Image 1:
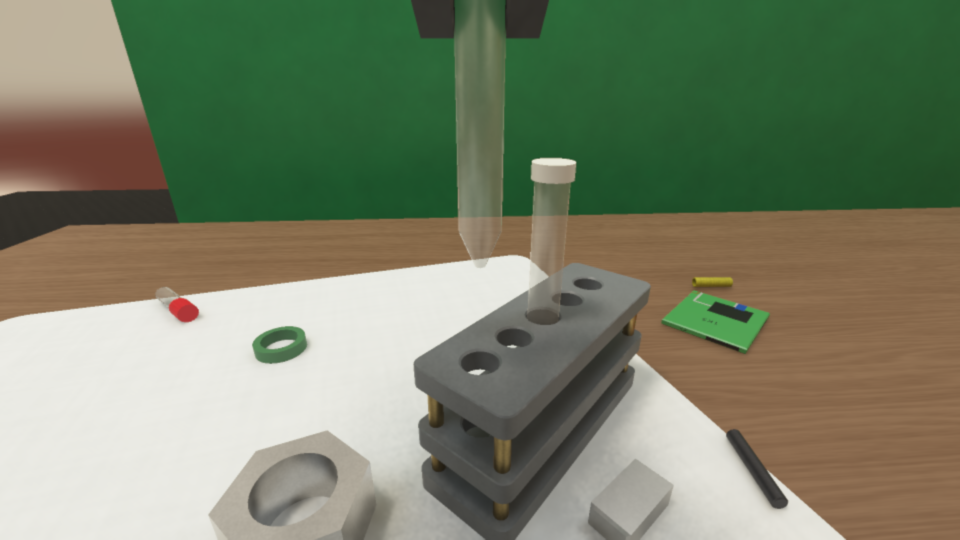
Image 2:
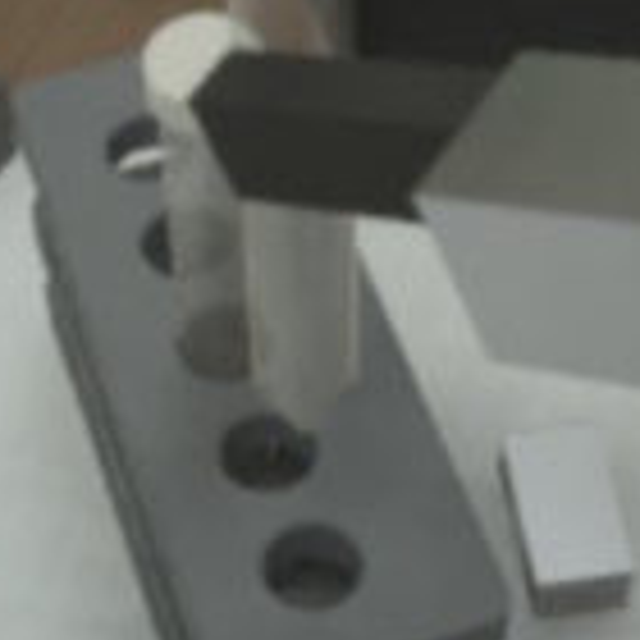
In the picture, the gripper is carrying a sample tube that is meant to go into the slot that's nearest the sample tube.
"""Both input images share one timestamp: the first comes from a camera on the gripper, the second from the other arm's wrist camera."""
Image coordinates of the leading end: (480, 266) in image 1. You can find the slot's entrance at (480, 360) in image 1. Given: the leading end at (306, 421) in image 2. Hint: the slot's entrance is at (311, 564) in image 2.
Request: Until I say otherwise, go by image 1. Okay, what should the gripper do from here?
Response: It's lined up and straight, so push it straight in.
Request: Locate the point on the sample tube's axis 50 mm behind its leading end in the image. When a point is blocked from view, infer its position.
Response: (480, 63)
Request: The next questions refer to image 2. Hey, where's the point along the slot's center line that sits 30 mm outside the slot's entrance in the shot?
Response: (307, 429)
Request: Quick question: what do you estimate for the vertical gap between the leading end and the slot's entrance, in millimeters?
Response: 31.6 mm
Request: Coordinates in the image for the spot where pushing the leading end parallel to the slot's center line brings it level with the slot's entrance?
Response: (311, 564)
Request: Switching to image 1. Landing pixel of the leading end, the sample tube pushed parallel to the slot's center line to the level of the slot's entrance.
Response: (480, 360)
